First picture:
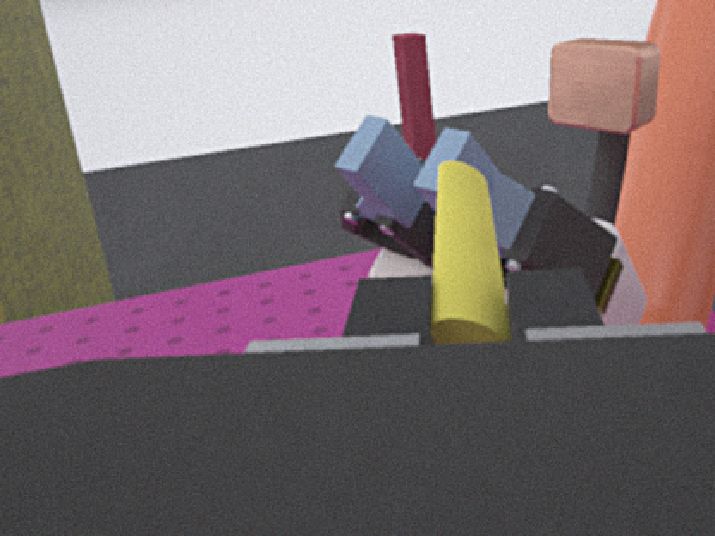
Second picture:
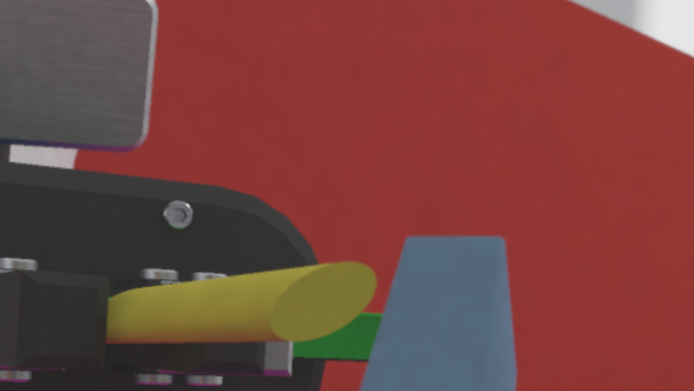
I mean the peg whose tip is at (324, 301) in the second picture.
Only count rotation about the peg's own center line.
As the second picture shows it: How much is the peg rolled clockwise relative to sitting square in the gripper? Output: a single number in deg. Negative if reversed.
-30.0

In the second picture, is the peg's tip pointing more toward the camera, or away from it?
toward

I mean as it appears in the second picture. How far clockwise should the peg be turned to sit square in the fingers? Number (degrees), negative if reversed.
+30.0
